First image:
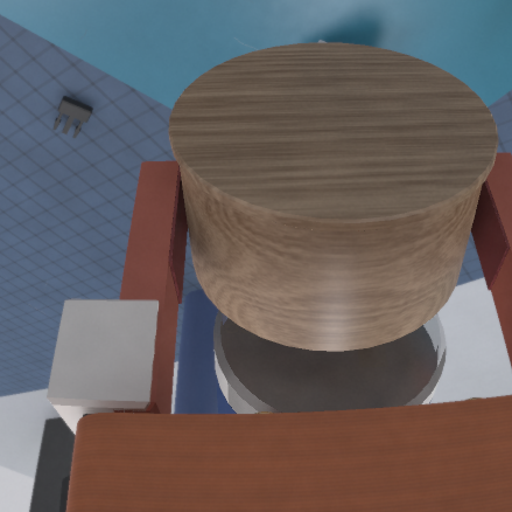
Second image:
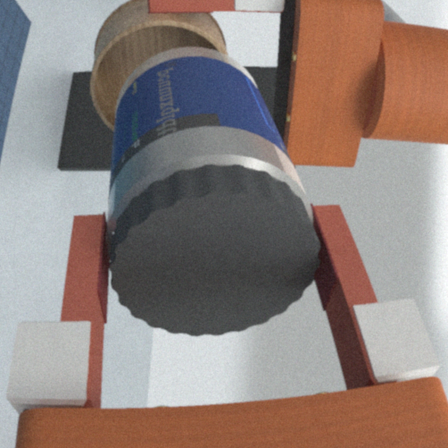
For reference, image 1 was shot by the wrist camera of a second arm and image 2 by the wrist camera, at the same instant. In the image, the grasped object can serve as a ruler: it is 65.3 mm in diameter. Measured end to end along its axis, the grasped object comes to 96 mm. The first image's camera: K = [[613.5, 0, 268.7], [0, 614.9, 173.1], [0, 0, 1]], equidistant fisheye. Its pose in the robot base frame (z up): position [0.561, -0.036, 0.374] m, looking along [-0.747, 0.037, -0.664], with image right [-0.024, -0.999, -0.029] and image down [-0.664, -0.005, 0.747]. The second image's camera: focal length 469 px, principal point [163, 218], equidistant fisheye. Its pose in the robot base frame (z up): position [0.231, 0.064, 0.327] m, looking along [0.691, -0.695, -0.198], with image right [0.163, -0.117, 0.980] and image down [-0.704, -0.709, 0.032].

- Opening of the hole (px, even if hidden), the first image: [327, 243]
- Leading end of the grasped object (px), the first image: [332, 328]
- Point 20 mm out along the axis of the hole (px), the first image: [324, 294]
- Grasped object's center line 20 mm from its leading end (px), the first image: [325, 370]
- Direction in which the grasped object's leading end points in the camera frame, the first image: [0.03, -0.81, -0.59]
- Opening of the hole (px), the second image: [162, 88]
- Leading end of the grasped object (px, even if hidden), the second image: [188, 113]
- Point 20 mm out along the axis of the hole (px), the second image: [164, 109]
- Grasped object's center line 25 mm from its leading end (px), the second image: [194, 142]
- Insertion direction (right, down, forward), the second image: [-0.03, -0.70, 0.72]
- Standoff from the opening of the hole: 22 mm
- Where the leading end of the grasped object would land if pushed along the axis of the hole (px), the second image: [185, 89]
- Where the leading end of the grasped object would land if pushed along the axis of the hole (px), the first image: [336, 272]
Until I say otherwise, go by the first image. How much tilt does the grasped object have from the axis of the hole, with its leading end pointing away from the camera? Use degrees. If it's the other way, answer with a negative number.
+1
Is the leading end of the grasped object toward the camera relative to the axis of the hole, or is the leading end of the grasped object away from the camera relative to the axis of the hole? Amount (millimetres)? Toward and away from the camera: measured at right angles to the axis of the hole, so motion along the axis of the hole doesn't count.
Toward, 11 mm
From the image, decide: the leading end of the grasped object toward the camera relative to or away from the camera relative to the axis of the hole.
Toward
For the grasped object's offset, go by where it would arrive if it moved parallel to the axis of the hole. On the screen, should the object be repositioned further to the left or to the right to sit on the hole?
It should be repositioned further to the left.
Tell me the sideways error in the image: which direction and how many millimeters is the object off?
Right, 3 mm
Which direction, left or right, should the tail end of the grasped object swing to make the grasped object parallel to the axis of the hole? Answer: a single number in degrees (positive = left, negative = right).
-3
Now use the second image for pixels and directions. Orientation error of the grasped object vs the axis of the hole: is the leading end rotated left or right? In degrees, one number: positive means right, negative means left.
-1
